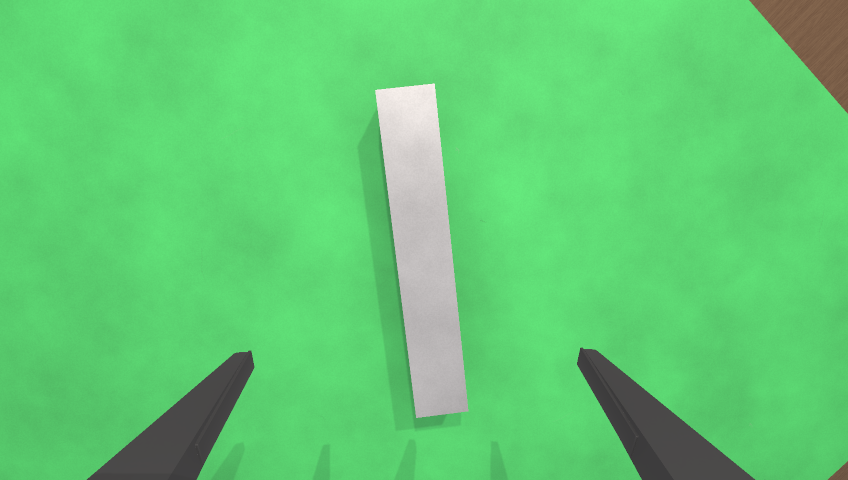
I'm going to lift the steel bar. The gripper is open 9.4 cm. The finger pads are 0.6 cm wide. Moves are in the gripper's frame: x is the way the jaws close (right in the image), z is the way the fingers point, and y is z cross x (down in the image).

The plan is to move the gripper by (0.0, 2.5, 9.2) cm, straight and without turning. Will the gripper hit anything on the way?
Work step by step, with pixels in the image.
Path of the gripper's tip: (418, 357) to (413, 278)
Height above the table: 11.9 cm to 2.4 cm
Nothing is in the way.
Answer: No

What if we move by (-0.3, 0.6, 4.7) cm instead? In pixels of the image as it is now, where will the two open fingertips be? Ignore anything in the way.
(291, 291) and (523, 291)

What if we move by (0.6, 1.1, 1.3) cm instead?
(292, 356) and (575, 354)

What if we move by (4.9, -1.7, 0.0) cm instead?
(426, 305) and (760, 304)

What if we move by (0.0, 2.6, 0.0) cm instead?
(266, 426) and (563, 421)

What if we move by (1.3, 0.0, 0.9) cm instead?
(306, 337) and (606, 335)

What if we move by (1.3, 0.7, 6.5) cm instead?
(337, 273) and (545, 273)

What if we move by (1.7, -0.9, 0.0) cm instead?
(311, 332) and (643, 330)
